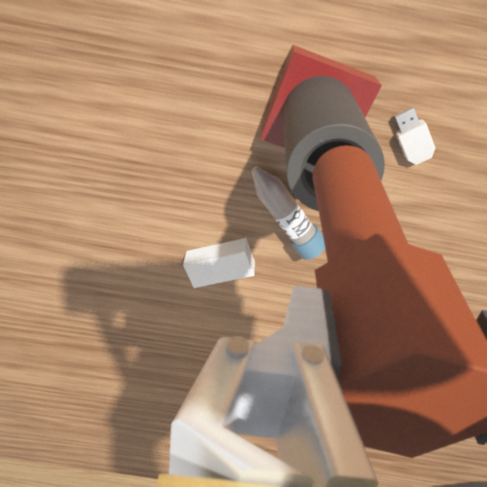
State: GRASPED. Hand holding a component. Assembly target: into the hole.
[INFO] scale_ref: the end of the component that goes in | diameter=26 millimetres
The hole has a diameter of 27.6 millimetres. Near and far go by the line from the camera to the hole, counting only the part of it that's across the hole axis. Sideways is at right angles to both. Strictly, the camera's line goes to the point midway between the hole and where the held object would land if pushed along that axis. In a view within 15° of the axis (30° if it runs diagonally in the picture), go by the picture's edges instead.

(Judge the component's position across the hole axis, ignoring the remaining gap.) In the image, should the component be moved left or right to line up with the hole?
Left

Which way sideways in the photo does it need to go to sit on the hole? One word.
left

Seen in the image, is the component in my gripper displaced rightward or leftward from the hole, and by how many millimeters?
Rightward, 3 mm

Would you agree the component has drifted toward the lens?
Yes

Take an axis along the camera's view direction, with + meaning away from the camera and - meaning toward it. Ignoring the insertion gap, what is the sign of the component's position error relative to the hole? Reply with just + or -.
-

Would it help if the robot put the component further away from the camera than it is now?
Yes
